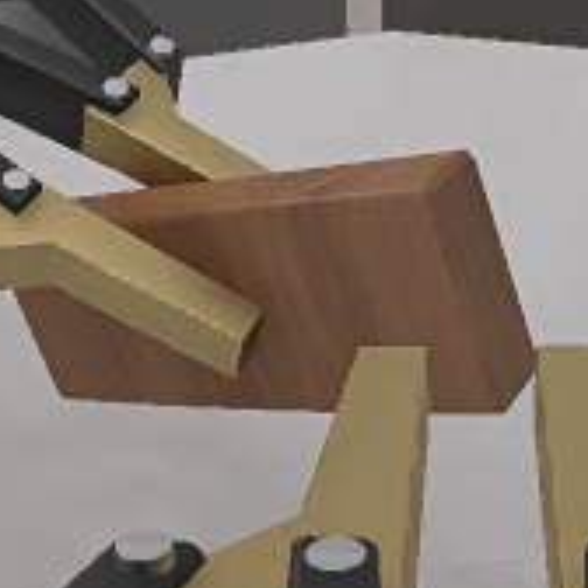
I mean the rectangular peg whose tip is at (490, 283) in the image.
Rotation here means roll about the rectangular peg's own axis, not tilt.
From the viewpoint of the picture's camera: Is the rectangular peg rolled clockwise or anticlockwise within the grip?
clockwise

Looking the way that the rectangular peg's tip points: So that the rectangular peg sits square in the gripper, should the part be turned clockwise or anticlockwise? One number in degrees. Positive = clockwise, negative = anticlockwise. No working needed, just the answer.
12

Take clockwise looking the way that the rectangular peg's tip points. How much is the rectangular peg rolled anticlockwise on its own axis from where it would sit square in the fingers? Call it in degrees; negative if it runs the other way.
12
